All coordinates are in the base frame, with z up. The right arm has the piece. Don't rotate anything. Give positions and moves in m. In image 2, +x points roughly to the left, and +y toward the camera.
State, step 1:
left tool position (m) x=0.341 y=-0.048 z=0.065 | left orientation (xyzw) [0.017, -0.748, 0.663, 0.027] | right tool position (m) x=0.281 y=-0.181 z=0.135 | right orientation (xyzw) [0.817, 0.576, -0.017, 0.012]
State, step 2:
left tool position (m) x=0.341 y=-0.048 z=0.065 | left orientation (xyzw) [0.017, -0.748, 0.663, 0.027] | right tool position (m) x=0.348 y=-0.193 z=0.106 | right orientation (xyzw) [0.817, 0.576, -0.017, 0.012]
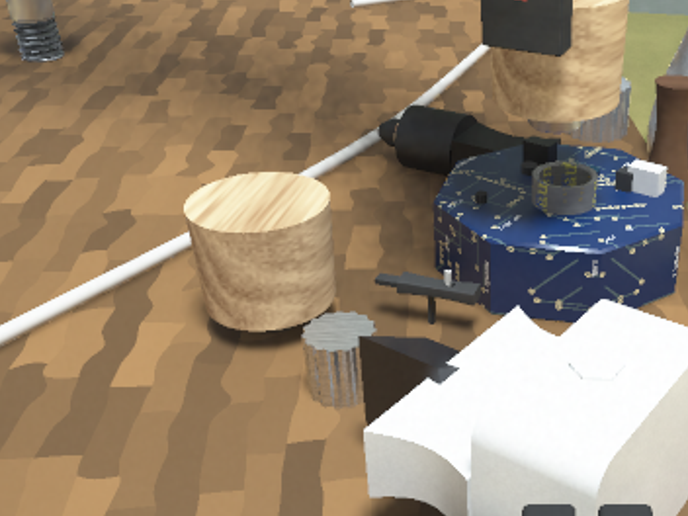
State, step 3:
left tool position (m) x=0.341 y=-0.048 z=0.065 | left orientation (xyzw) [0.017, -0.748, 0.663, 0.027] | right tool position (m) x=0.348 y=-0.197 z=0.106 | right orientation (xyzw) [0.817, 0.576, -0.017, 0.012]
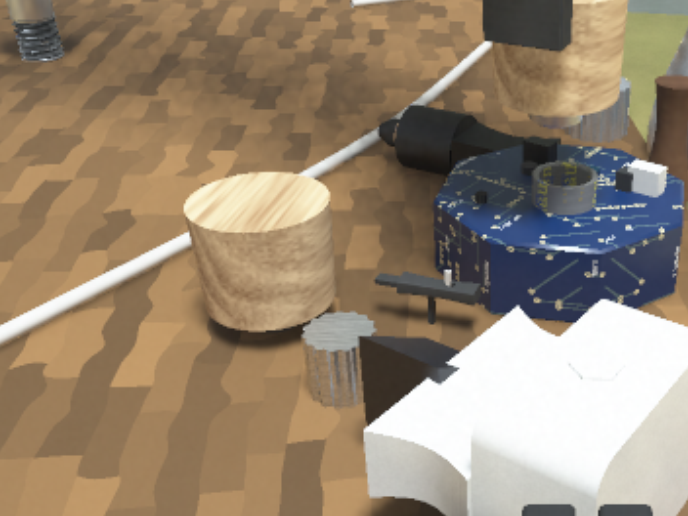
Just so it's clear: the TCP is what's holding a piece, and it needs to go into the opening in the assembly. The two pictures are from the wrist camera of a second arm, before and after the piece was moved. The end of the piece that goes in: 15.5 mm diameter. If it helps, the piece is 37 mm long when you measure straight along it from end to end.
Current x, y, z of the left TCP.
x=0.341 y=-0.048 z=0.065

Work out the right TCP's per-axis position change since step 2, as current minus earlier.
x=0.000 y=-0.004 z=0.000

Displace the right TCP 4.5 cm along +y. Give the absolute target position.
x=0.348 y=-0.152 z=0.106
